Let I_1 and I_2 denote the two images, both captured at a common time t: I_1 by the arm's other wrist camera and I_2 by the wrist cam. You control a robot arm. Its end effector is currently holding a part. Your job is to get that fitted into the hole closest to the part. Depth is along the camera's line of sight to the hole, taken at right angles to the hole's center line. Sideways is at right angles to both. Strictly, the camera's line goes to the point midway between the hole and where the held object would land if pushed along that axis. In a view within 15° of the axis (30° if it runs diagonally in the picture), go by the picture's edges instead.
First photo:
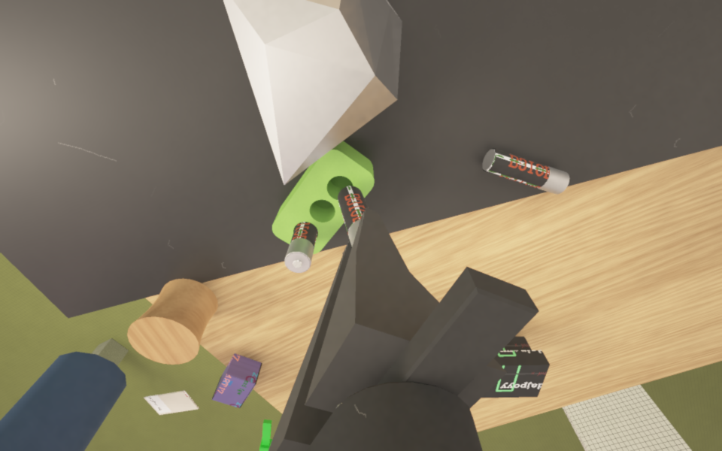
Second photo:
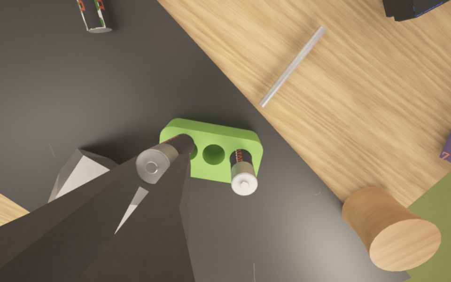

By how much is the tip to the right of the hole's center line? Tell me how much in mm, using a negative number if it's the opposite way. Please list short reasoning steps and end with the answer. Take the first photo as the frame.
Tip at (350, 197), hole at (340, 188)
Gap along the axis ≈ 6.0 mm
Pushed straight in, it lands at (350, 192)
Its miss has a component of 10.5 px to the right
Scale that way ≈ 1.73 px/mm
Offset = 10.5 / 1.73 = 6.1 mm
=> 6.1
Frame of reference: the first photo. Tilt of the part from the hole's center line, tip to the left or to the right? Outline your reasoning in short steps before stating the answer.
Tip at (350, 197)
20 mm back along its center line: (356, 214)
If it were straight, that would be at (348, 213)
The difference has a component of 7.8 px to the right
At about 1.94 px/mm, that's 7.8 / 1.94 = 4.0 mm
Its tail end leans asin(4.0 / 20) = 12° that way, so its tip points to the left
=> Left
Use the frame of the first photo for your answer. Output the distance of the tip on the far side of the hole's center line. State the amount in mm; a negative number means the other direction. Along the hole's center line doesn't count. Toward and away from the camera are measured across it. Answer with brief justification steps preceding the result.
The first photo: tip at (350, 197), hole at (340, 188)
The second photo: tip at (183, 144), hole at (186, 150)
Let g be the gap along the axis, d the offset away from the first photo's camera, and s the offset to the right in the first photo
s ≈ 6.1 mm
In the first photo it looks 4.1 mm out along the axis: 0.41 g + 0.91 d - 0.03 s = 4.1
In the second photo it looks -2.6 mm out along the axis: 0.43 g - 0.65 d - 0.63 s = -2.6
Solving: g = 6.0 mm, d = 2.0 mm
=> 2.0
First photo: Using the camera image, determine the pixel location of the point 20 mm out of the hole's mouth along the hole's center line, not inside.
(338, 203)
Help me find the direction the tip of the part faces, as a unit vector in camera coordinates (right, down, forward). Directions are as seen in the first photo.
[-0.20, -0.53, 0.83]
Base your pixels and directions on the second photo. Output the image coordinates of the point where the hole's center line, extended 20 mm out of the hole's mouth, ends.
(180, 163)
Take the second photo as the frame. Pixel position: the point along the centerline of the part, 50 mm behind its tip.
(152, 166)
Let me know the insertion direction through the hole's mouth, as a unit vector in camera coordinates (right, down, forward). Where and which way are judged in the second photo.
[0.00, -0.35, 0.94]
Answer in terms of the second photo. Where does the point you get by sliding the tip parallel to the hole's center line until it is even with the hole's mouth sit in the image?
(185, 141)
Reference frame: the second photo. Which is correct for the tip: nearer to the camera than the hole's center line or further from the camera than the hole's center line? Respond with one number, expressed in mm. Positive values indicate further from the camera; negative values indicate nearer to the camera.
-5.6
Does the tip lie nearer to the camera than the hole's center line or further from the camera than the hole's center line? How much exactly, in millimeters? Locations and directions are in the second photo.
Nearer, 5.6 mm
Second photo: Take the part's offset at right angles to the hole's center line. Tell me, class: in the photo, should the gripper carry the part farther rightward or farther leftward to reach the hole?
It should carry it farther rightward.
